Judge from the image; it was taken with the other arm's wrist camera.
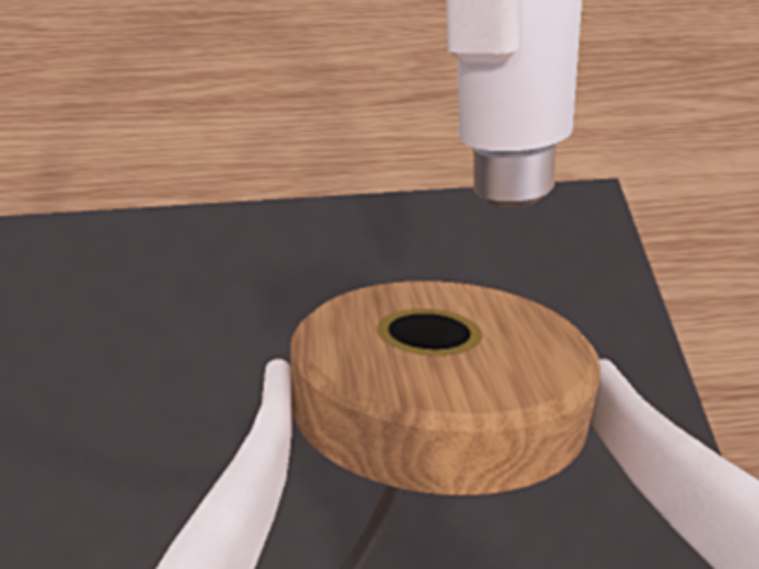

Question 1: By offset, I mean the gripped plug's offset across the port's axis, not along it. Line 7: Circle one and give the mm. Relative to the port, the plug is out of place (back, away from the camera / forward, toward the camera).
Back, away from the camera, 23.2 mm

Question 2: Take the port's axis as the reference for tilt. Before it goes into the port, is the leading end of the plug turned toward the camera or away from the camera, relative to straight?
away

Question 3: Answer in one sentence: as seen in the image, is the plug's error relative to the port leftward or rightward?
Its error is rightward.

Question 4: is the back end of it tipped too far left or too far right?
left

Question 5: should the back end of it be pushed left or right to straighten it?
right

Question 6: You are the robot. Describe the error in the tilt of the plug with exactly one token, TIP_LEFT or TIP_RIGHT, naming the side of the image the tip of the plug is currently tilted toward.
TIP_RIGHT
